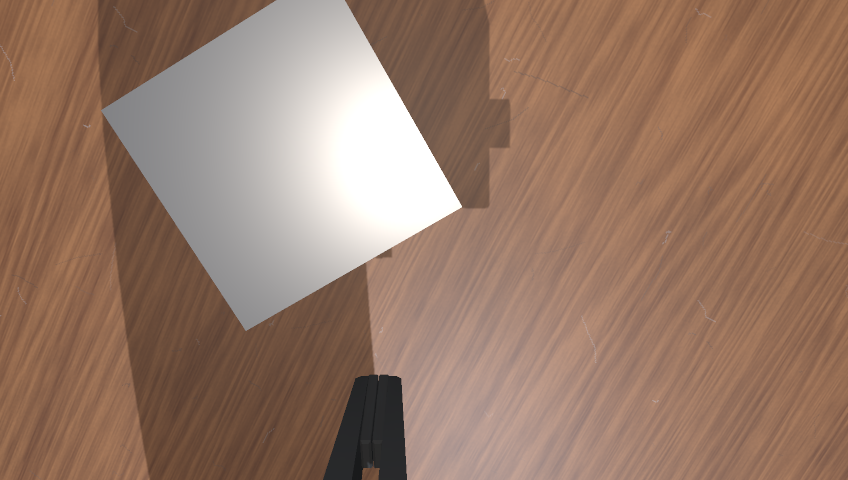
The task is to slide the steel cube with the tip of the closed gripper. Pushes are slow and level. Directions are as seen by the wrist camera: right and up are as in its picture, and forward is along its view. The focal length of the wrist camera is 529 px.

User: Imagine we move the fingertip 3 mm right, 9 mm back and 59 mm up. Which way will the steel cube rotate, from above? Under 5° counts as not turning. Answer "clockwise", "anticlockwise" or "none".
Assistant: anticlockwise

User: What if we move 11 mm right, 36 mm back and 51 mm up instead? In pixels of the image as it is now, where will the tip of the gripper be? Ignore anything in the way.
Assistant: (430, 138)
